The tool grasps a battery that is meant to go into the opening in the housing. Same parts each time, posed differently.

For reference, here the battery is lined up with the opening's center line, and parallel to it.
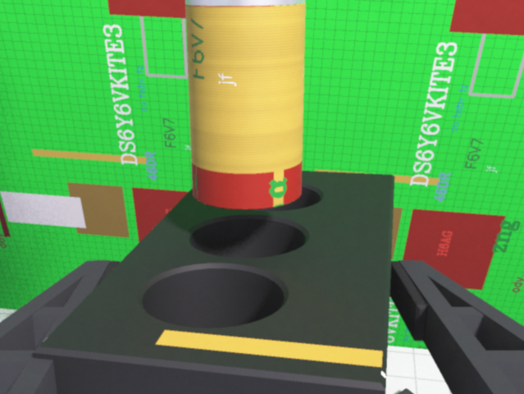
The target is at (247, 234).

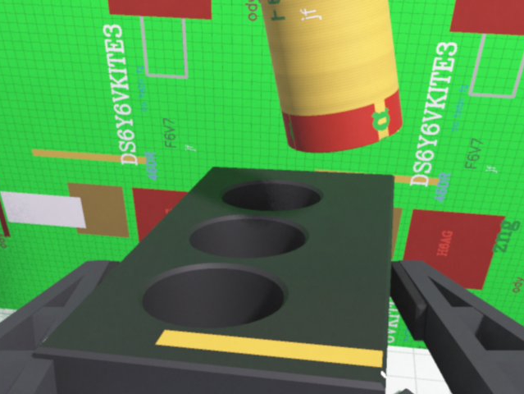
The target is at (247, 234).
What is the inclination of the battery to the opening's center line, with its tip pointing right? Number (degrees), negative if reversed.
11

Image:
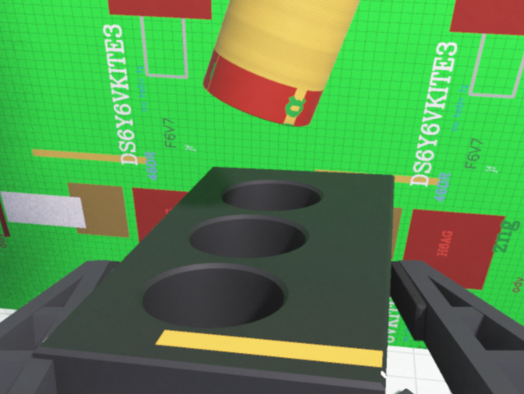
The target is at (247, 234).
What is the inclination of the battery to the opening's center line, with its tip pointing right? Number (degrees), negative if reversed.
-20

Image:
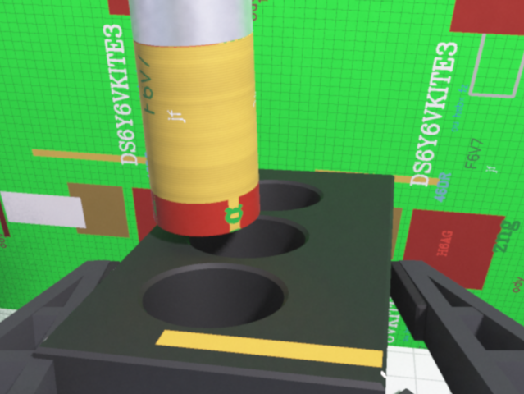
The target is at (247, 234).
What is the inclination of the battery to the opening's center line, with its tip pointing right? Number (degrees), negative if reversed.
2

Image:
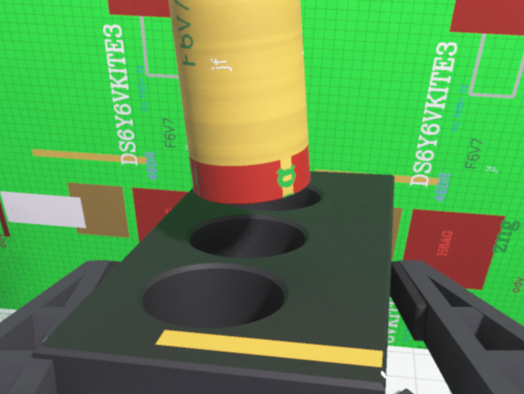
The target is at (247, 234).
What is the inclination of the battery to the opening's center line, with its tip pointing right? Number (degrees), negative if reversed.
5

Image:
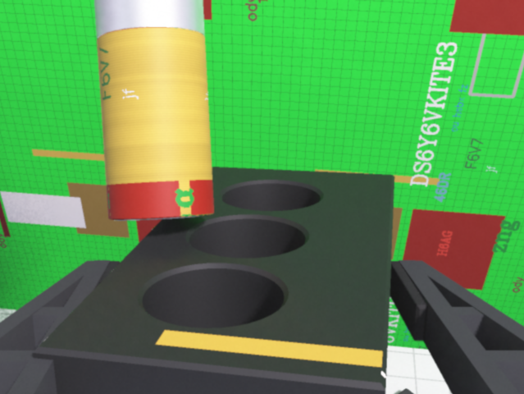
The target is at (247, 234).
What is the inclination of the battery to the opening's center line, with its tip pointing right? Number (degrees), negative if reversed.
1

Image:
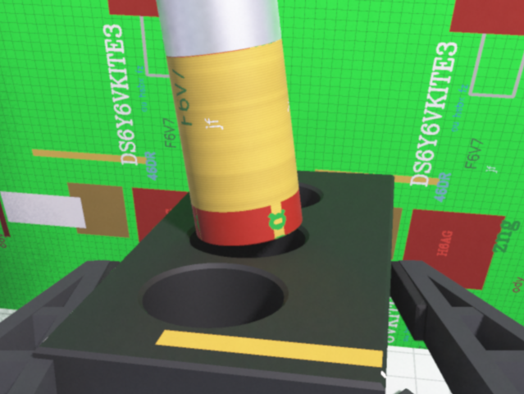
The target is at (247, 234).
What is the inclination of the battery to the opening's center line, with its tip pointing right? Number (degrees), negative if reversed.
7

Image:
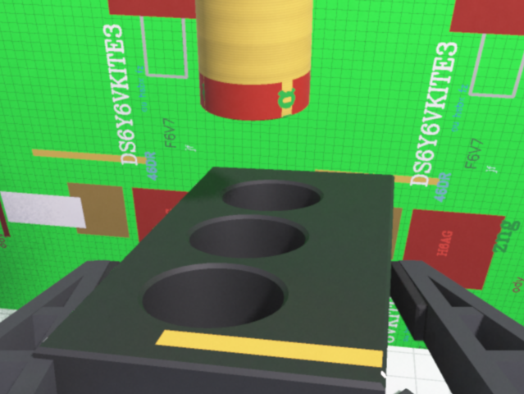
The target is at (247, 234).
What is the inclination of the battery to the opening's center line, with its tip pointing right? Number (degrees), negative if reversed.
0
